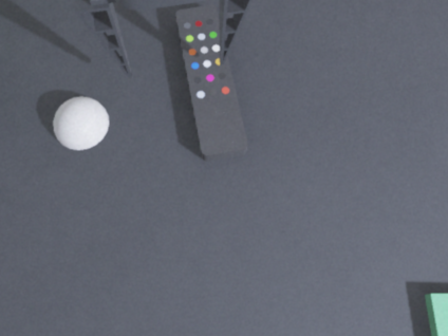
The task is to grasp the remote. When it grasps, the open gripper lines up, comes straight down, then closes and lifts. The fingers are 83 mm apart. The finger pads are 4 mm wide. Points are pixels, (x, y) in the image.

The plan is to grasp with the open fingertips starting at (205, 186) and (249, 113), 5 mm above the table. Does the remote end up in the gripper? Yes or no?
No
